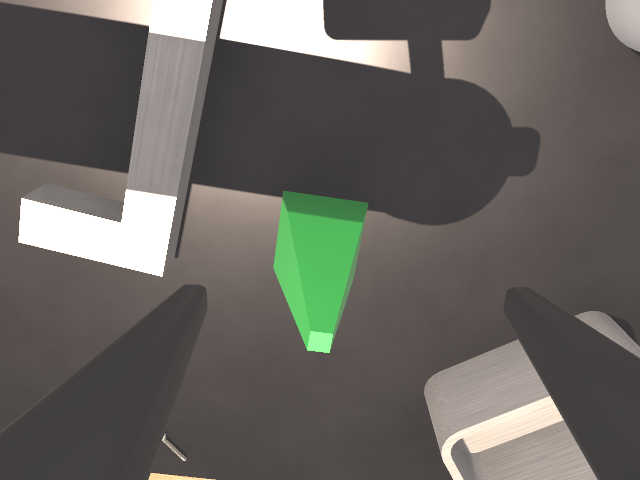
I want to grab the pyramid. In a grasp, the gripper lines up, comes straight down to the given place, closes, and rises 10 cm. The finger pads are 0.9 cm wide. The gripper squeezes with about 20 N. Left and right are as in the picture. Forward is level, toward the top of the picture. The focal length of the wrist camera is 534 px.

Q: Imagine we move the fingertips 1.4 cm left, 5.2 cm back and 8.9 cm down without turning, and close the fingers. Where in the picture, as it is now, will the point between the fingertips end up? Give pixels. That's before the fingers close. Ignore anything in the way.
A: (308, 306)

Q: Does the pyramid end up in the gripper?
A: Yes.

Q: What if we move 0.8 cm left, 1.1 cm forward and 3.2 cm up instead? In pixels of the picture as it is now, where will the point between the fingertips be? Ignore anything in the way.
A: (324, 330)

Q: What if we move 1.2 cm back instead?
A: (354, 338)
